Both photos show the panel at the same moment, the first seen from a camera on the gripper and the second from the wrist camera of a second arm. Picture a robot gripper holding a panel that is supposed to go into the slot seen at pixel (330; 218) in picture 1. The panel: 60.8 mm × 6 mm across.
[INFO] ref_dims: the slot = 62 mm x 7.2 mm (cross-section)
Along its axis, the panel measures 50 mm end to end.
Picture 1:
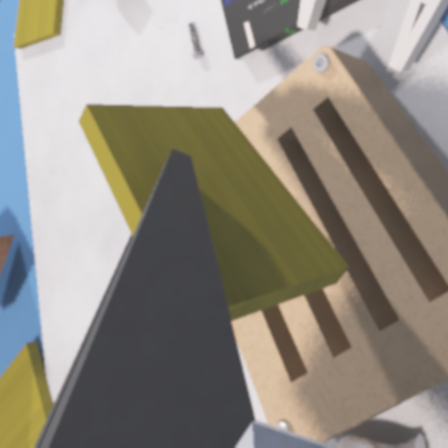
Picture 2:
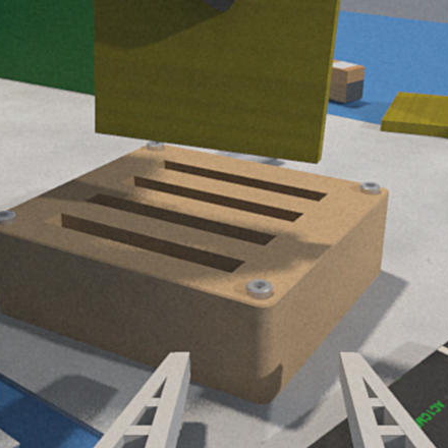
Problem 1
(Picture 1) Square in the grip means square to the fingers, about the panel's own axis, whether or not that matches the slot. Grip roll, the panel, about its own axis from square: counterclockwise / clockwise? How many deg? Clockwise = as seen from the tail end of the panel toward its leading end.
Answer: 2.3° clockwise
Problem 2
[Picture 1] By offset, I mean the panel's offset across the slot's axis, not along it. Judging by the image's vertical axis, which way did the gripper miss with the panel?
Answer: Up
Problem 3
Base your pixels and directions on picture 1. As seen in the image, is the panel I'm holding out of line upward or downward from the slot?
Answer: upward
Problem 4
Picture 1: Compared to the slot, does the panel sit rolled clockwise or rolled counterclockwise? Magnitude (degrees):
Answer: 14.2° counterclockwise
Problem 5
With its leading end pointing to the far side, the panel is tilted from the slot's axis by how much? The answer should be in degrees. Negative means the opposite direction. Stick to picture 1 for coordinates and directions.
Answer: -8.2
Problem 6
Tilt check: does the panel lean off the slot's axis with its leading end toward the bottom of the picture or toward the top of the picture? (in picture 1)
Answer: Up
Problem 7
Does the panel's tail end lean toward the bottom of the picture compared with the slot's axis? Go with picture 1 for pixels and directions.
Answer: Yes
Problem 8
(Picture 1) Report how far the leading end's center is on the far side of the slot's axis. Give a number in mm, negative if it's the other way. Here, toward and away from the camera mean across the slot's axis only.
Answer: 4.8
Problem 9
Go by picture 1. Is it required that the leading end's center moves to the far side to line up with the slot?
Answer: No
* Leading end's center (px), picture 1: (272, 183)
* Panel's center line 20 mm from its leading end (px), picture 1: (222, 189)
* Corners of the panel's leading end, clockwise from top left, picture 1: (223, 107), (349, 266), (337, 283), (215, 121)
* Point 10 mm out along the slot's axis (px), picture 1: (314, 219)
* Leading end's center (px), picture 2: (206, 146)
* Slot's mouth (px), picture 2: (175, 217)
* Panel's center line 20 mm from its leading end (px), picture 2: (210, 67)
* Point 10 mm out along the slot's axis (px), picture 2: (173, 184)
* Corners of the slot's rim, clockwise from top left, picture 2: (84, 201), (99, 193), (277, 235), (264, 246)
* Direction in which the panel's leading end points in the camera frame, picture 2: [-0.09, 0.91, 0.40]
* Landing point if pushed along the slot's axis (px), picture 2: (209, 226)
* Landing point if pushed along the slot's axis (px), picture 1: (313, 183)
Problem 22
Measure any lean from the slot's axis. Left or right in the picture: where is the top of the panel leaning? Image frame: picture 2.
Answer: Right
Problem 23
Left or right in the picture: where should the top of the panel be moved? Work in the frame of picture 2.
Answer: Left
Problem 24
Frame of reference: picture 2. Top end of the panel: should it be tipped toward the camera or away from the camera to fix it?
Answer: toward
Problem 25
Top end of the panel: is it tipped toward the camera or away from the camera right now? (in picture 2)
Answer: away
